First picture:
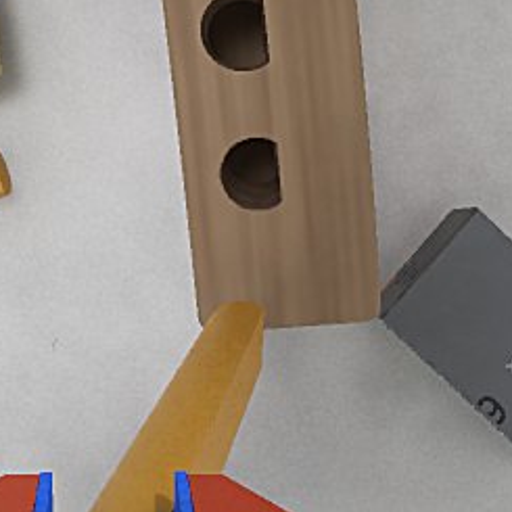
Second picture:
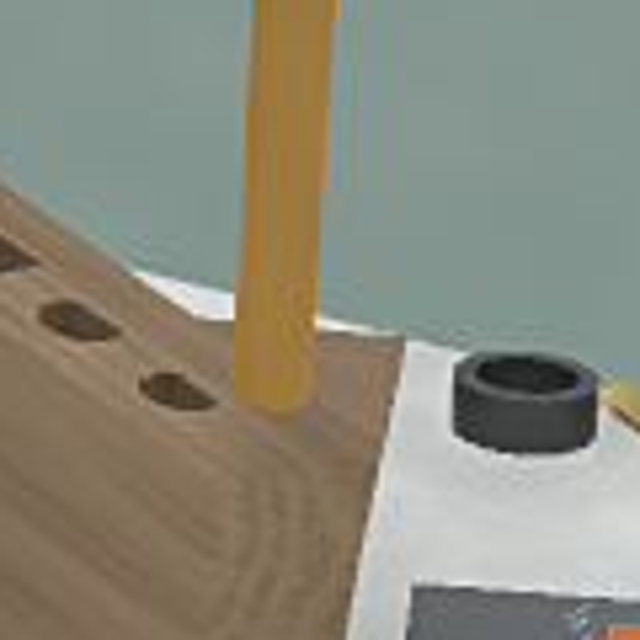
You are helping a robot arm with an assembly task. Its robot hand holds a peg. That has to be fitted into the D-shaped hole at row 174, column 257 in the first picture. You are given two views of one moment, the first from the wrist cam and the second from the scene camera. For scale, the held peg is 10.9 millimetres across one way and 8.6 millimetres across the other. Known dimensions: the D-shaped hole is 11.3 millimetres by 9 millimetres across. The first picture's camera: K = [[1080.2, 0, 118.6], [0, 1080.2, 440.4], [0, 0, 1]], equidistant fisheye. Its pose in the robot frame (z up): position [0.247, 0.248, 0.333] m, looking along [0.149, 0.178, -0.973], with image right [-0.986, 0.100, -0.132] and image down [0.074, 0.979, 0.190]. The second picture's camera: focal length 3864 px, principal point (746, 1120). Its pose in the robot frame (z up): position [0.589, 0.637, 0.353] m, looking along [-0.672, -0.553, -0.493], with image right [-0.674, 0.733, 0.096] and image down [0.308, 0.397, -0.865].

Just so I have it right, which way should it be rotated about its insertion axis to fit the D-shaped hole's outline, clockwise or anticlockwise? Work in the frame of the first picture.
Anticlockwise
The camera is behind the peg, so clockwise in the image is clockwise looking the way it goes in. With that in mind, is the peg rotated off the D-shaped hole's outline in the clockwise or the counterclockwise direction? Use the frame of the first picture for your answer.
It's rotated off in the clockwise direction.
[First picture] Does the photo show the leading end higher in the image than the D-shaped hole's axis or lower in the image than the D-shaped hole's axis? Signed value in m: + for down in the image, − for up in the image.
0.0226
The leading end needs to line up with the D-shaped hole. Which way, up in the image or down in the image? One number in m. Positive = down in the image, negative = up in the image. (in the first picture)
-0.0226
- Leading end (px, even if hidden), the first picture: (242, 335)
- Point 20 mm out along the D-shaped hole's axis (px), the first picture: (259, 190)
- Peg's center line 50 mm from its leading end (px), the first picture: (181, 462)
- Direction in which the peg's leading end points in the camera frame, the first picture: [0.23, -0.35, 0.91]
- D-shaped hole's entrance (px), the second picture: (179, 390)
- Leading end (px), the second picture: (271, 393)
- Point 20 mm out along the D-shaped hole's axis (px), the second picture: (199, 259)
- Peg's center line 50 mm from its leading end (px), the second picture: (291, 50)
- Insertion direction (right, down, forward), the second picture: [-0.22, 0.79, 0.58]
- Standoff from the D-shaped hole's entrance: 0.0115 m
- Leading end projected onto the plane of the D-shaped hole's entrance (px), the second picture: (259, 469)
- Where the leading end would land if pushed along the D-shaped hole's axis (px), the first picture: (242, 317)
